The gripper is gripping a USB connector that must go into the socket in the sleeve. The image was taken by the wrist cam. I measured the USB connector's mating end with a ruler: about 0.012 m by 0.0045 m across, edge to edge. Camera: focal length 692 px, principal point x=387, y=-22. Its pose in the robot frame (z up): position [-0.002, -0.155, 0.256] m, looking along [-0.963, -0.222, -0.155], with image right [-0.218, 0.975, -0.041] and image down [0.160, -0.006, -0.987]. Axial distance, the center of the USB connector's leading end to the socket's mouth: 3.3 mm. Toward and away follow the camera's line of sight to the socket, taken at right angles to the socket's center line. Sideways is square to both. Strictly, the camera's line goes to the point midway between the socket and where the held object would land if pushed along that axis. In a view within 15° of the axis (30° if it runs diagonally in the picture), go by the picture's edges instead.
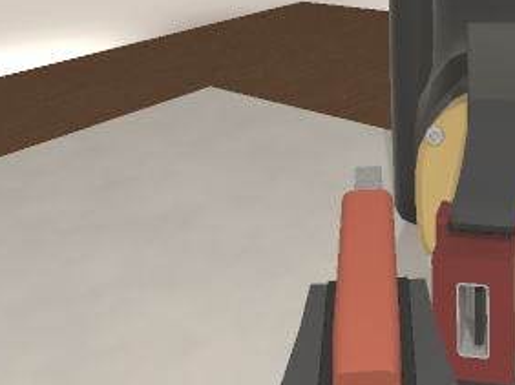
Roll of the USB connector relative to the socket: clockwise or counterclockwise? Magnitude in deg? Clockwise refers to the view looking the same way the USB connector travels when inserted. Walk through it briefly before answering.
Across its tip, its midline runs from x=357, y=196 to x=382, y=195
Matched to the socket, that would run from x=357, y=196 to x=382, y=195
So it's rolled about 0°
Answer: 0°
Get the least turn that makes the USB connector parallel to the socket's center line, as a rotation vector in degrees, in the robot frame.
[2, -13, -14]
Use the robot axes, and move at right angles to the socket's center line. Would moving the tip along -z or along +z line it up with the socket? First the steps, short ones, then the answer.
Move right ≈ 24.3 mm, along [0.04, 0.93, -0.36]
Move to the far side ≈ 14.3 mm, along [0.11, -0.37, -0.92]
z: 24.3 × -0.36 + 14.3 × -0.92 = -21.9 mm
Answer: -z
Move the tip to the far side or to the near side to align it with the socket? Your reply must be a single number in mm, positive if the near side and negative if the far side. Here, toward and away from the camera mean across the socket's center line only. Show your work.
Tip at x=370, y=196, socket at x=473, y=320
Gap along the axis ≈ 3.3 mm
Pushed straight in, it lands at x=374, y=189
Its miss has a component of 76.5 px to the near side
Scale that way ≈ 5.36 px/mm
Offset = 76.5 / 5.36 = 14.3 mm
Answer: -14.3
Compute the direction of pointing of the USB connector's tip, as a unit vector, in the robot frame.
[-0.96, -0.23, 0.12]
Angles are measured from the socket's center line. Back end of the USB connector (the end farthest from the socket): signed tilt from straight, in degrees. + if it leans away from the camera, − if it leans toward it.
8°
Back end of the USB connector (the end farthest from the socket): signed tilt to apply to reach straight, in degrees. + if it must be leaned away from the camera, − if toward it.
-8°
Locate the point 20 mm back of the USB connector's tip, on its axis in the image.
x=369, y=274
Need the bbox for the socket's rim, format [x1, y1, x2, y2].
[458, 284, 487, 356]
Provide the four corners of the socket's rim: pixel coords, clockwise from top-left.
x=458, y=284, x=486, y=287, x=487, y=356, x=459, y=353
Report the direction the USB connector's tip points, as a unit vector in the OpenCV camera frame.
[-0.02, -0.27, 0.96]
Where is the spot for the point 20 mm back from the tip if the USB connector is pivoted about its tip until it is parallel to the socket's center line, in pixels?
x=336, y=244
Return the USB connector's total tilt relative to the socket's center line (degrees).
19
